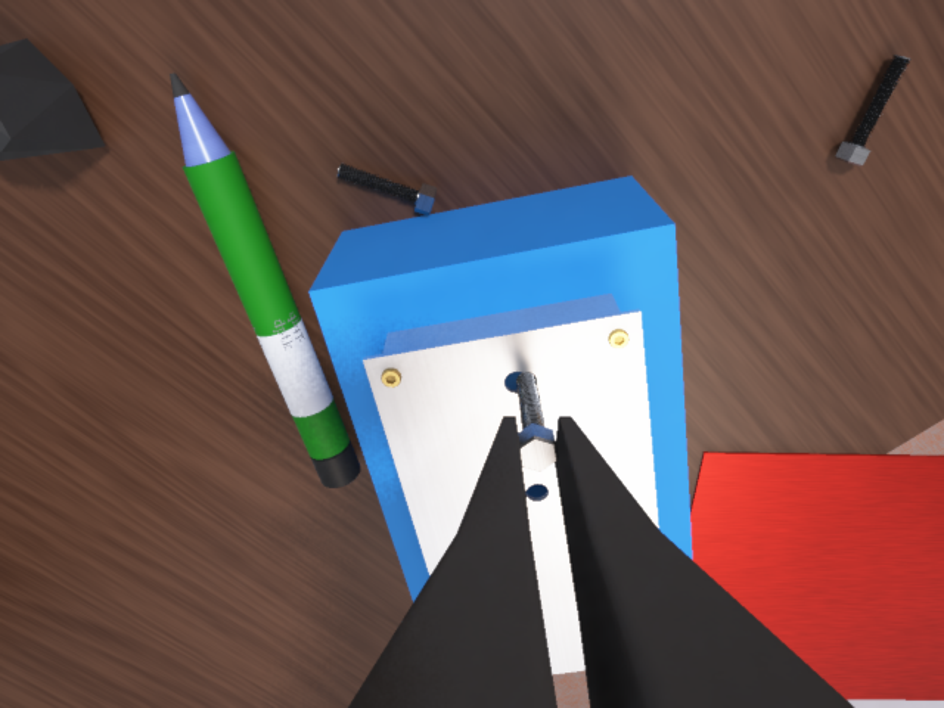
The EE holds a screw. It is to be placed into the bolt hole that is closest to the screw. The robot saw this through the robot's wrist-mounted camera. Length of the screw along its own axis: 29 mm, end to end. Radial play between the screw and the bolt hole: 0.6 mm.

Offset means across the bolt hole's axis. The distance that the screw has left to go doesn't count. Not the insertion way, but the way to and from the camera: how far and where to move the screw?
1.5 mm farther from the camera
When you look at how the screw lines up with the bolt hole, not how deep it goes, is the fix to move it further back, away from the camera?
Yes
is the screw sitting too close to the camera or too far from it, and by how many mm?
too close to the camera, 1.5 mm
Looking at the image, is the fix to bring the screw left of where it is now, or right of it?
The fix is to bring it left.
